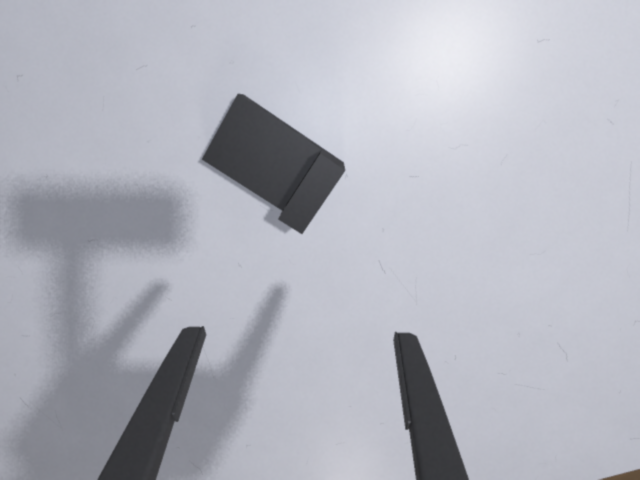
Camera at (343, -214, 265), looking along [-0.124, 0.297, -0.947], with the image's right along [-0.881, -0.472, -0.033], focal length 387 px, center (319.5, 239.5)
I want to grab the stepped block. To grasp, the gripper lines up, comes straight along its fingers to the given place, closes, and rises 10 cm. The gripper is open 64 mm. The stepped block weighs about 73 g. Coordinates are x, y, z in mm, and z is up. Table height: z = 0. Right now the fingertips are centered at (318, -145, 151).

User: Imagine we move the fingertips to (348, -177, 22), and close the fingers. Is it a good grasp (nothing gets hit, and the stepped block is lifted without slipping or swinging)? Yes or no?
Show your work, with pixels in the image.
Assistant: Open fingertips: (246, 159) and (349, 160)
Their height above the table: 22 mm
Way in: clear.
The fingers overlap it by 17 mm from their tips.
Width at the pads: 23 mm
Once gripped, the pads press on it about 10° from head-on.
Weight: about 73 g
Center of mass: (282, 167)
The pads can hold that.
Answer: Yes

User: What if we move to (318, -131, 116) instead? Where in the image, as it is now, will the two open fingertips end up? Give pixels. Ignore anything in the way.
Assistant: (218, 311) and (364, 315)

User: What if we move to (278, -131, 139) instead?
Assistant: (294, 384) and (458, 389)

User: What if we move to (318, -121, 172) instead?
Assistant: (154, 425) and (361, 433)

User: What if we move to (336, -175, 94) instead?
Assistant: (235, 195) and (377, 197)
